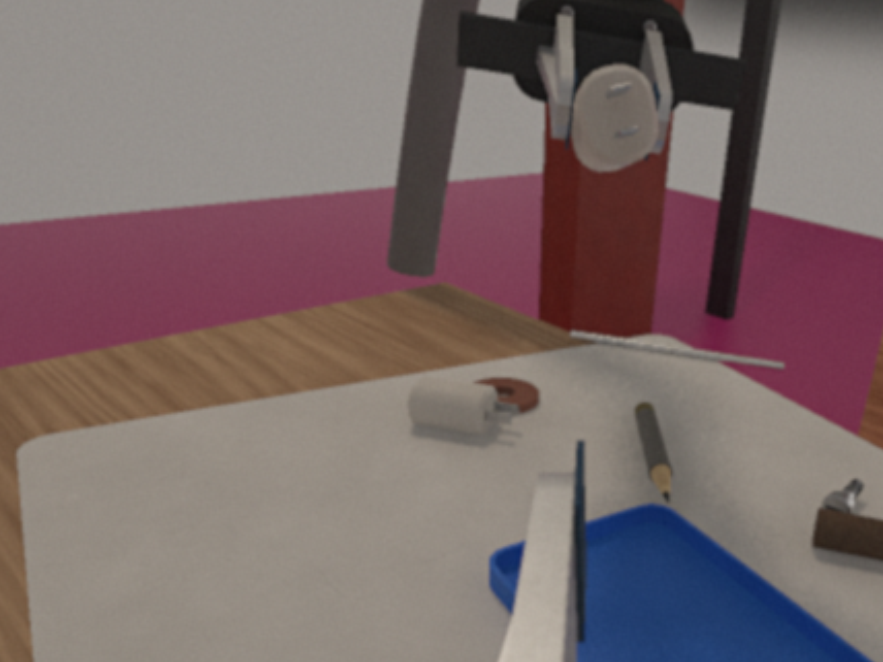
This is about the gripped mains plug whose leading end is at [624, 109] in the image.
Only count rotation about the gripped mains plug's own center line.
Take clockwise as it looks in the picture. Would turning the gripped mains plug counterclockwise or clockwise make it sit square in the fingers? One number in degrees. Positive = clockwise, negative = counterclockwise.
19.1
